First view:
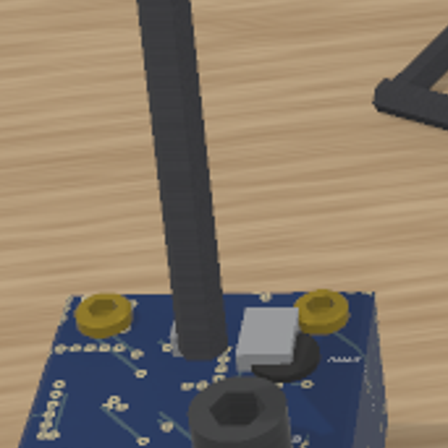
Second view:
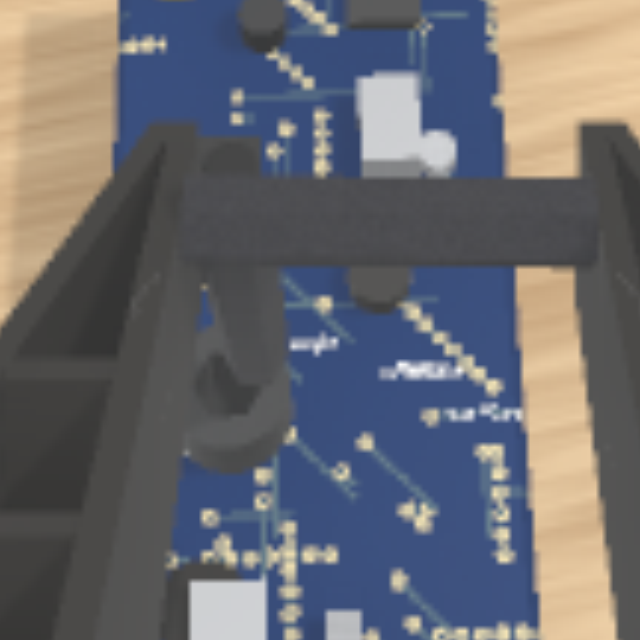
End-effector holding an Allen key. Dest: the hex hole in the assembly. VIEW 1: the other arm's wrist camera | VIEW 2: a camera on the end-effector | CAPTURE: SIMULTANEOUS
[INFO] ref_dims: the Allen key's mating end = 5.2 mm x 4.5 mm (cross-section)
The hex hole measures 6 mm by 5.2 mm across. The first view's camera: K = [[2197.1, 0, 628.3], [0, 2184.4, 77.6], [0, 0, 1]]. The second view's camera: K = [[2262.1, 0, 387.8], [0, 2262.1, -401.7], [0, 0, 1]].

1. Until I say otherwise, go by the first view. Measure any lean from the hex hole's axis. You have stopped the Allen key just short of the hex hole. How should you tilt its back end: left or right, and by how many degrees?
Left, 2°
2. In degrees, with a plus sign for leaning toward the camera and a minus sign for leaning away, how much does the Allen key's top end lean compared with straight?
-11°
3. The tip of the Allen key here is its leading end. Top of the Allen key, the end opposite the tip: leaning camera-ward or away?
Away
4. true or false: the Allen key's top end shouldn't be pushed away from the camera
true
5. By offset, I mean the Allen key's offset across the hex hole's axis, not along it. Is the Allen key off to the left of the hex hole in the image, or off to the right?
It's off to the left.
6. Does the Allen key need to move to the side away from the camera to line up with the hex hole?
No
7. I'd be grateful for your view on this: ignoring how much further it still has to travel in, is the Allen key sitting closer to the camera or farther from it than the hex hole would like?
farther
